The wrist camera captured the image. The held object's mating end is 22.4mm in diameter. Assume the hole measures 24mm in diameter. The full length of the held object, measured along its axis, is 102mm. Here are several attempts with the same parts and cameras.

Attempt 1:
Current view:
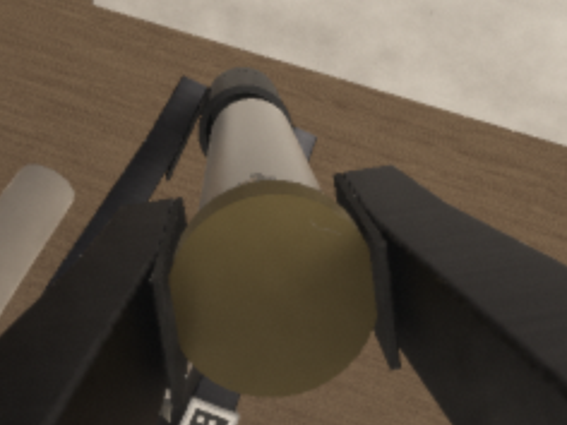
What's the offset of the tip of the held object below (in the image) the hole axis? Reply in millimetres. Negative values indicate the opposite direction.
-1.6
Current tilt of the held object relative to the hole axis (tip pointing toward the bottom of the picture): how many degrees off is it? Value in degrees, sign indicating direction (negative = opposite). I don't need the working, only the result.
0
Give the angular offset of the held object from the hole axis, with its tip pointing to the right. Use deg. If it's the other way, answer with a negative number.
0
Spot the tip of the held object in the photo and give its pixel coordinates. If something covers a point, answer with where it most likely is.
(251, 138)
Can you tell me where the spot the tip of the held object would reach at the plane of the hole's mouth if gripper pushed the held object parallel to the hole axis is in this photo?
(249, 126)

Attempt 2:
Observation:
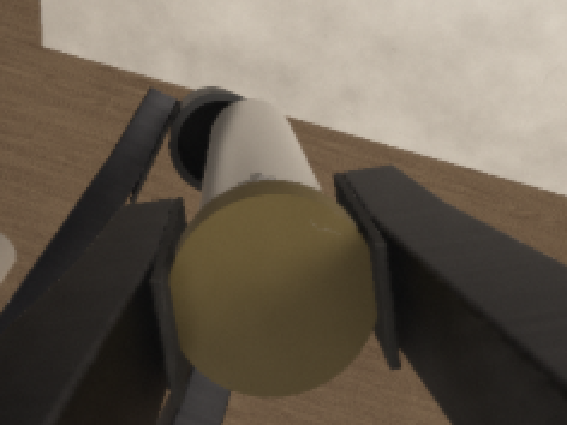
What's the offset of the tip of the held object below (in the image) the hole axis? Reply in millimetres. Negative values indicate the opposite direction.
-1.5
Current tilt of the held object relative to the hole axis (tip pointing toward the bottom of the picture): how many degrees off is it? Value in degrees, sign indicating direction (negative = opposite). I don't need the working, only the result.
-6
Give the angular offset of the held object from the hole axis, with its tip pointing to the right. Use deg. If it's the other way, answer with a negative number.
4
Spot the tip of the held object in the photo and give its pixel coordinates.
(251, 138)
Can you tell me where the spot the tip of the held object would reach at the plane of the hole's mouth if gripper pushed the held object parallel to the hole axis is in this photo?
(250, 137)

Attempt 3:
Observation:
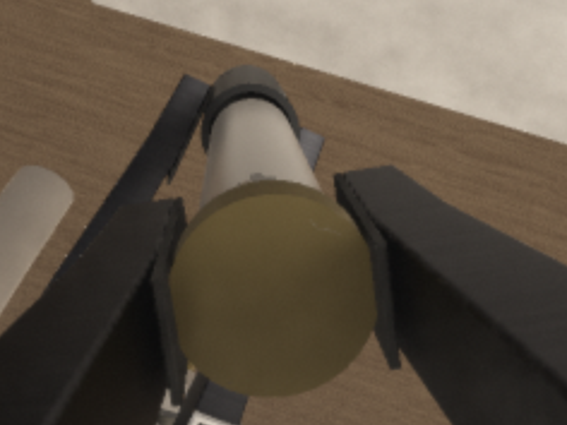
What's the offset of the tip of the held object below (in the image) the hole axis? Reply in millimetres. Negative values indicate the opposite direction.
0.0
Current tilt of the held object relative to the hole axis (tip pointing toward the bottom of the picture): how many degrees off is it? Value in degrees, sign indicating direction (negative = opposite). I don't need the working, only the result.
0
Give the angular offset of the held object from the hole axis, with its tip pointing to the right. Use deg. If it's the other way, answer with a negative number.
0
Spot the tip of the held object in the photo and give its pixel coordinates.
(251, 138)
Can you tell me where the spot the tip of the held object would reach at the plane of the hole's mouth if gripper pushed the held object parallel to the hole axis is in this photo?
(250, 132)

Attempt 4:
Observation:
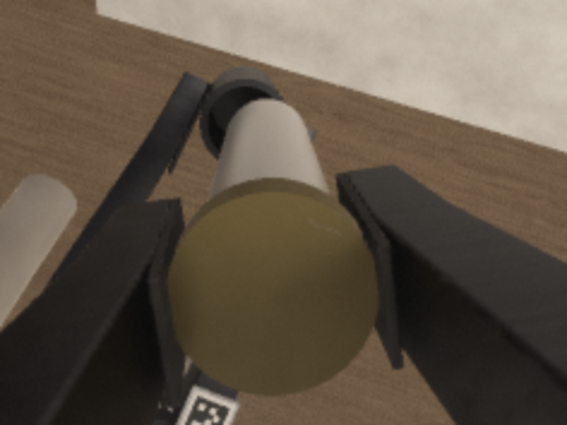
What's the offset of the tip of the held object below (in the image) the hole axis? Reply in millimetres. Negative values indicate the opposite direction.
0.2
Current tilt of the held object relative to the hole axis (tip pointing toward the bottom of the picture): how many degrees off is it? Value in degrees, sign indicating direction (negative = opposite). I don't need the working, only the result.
-1
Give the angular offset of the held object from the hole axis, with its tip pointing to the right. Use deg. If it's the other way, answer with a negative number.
2
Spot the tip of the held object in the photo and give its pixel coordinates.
(266, 138)
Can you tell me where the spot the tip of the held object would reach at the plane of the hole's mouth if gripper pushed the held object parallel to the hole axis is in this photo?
(262, 124)

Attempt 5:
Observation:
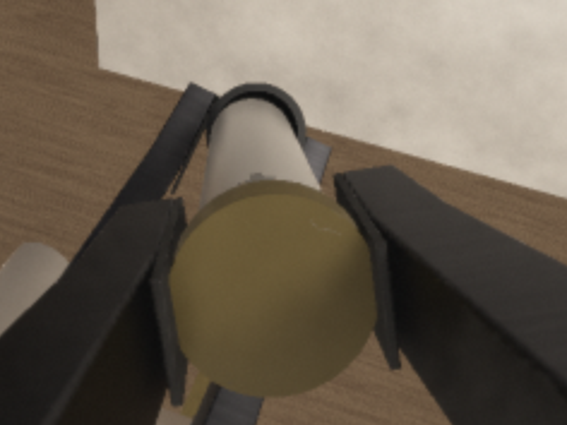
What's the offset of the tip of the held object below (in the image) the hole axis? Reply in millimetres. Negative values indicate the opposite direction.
1.4
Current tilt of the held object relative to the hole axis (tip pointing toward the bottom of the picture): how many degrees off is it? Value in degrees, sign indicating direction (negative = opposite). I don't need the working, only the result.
-8
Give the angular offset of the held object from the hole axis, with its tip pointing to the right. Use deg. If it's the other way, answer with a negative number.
0
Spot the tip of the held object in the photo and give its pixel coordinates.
(251, 138)
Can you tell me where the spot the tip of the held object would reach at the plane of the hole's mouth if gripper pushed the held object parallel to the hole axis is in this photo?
(250, 137)

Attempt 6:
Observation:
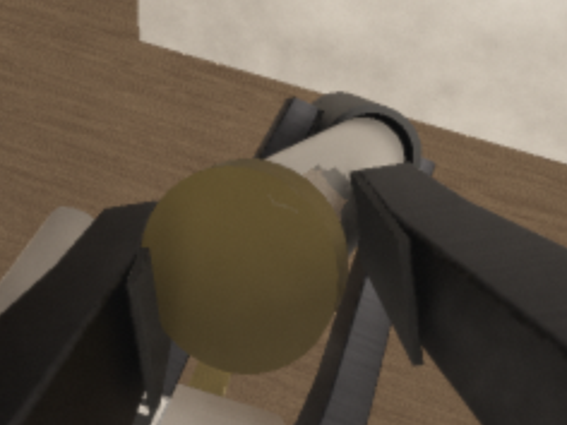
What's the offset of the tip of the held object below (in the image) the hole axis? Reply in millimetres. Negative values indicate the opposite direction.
0.1
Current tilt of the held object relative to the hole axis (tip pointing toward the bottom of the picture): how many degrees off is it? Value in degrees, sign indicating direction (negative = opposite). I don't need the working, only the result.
1
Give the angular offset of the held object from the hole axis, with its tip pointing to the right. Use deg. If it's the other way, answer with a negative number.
20
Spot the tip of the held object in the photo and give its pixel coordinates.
(363, 157)
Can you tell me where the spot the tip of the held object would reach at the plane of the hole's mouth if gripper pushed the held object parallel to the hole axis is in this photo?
(360, 155)

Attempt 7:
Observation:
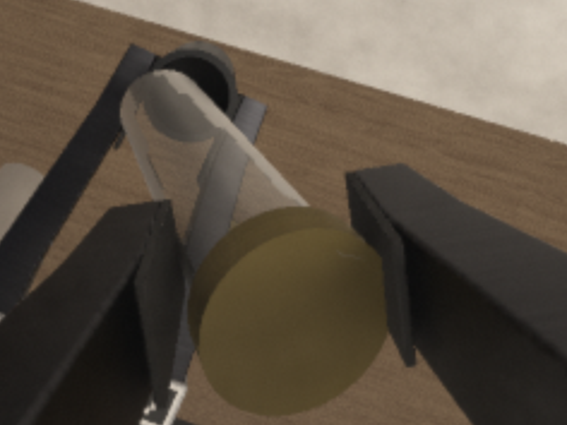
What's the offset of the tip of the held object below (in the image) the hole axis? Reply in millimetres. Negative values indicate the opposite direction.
0.9
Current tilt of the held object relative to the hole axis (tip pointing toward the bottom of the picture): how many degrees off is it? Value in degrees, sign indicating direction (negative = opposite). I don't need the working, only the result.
-8
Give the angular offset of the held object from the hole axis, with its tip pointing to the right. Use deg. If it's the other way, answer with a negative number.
-15
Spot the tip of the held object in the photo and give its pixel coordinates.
(162, 110)
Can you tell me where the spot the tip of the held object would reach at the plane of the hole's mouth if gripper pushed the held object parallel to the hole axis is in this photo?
(170, 99)
